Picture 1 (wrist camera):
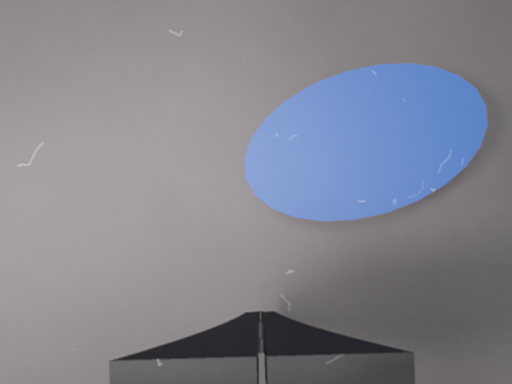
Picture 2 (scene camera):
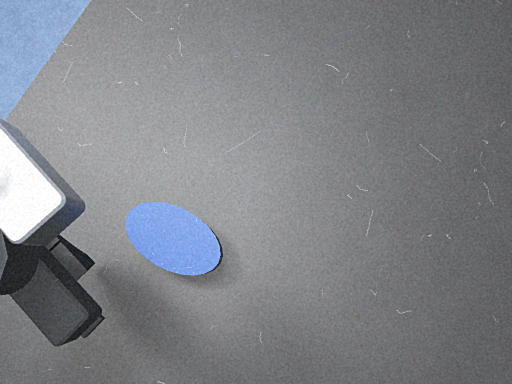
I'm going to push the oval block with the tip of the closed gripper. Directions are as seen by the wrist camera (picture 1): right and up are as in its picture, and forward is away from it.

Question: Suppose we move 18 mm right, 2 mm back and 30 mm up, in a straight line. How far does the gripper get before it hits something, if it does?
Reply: All the way

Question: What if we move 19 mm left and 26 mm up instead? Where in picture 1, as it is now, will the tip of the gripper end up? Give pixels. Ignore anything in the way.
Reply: (216, 263)

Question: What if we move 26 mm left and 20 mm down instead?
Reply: (199, 370)

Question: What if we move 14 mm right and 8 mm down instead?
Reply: (292, 343)

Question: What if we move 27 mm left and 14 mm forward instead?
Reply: (202, 313)

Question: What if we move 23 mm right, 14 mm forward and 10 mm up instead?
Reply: (309, 292)
